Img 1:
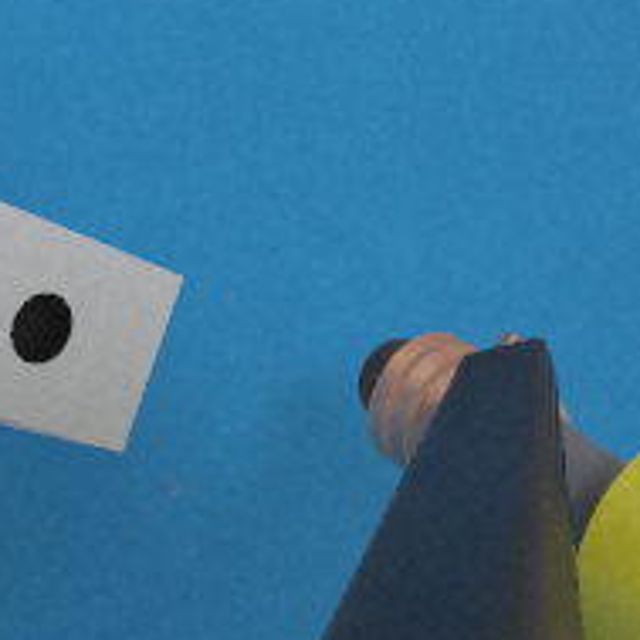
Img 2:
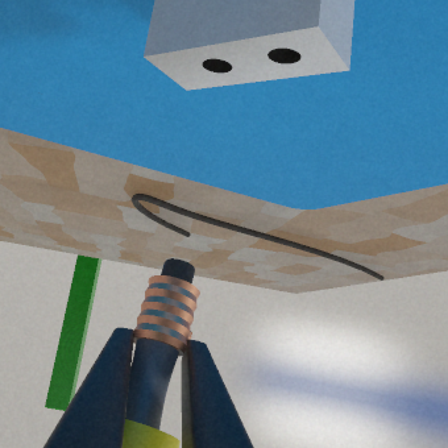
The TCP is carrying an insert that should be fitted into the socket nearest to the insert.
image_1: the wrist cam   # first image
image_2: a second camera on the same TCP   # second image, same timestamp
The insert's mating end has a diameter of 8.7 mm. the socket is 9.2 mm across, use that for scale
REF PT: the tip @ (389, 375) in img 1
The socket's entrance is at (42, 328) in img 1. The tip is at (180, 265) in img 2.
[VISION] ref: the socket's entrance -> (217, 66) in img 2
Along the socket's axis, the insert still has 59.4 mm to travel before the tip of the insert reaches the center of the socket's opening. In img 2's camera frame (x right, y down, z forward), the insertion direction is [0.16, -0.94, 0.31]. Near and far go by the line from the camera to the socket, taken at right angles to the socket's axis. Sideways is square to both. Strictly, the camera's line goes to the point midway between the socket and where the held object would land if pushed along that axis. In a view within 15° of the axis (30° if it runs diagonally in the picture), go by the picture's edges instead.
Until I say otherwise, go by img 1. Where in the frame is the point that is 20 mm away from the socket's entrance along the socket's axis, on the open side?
(138, 343)

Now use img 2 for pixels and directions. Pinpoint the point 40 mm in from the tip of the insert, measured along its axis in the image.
(137, 423)

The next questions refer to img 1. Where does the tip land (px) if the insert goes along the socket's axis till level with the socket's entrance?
(62, 324)

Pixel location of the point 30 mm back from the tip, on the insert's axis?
(575, 495)

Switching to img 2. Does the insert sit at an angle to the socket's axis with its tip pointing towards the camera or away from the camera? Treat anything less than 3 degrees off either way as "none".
away

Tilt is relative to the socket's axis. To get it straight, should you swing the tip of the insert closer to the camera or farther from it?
closer

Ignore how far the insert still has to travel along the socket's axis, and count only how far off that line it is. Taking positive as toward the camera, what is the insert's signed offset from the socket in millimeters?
-2.6 mm

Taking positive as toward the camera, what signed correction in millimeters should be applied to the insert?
+2.6 mm

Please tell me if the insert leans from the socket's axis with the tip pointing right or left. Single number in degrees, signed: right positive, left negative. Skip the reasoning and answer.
+6

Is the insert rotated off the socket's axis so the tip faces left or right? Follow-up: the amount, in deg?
right, 6 degrees

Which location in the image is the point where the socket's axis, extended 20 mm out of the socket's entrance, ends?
(207, 128)

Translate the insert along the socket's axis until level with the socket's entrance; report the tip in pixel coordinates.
(211, 69)

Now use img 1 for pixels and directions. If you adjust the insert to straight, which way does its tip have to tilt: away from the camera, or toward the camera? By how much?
Toward the camera, 6 degrees
